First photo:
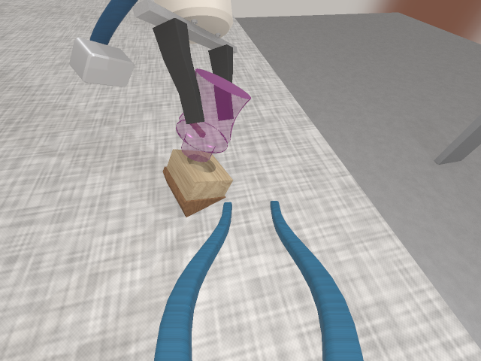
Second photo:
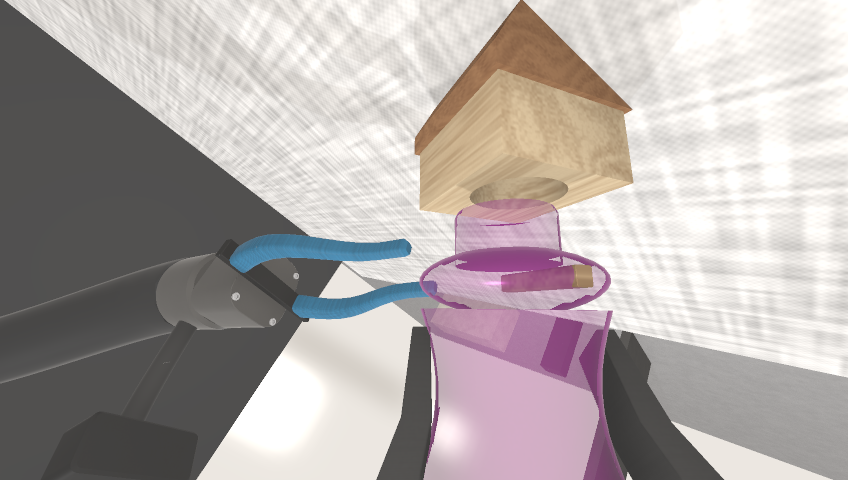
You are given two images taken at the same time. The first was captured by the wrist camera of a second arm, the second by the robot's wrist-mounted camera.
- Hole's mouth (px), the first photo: x=201, y=163
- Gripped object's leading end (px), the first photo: x=195, y=153
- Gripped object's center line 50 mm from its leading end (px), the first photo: x=214, y=108
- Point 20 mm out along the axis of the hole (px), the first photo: x=208, y=147
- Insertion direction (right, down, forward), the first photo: [-0.44, 0.76, 0.48]
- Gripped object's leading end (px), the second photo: x=504, y=214
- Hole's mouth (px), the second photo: x=516, y=195
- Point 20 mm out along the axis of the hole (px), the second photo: x=520, y=253
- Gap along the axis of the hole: 9 mm
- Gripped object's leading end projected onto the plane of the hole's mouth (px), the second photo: x=502, y=187
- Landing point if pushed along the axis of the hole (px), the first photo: x=192, y=160
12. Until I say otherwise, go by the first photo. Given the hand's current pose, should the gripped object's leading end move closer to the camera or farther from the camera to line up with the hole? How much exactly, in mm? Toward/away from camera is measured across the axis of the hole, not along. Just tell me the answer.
Farther, 2 mm
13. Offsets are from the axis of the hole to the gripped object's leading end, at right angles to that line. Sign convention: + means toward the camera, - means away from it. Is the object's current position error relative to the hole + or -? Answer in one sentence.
The error is +.
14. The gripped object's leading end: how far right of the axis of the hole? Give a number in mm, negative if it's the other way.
-10
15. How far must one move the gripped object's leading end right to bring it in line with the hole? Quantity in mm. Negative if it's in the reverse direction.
10
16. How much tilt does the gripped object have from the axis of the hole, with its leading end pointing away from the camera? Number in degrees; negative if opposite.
0
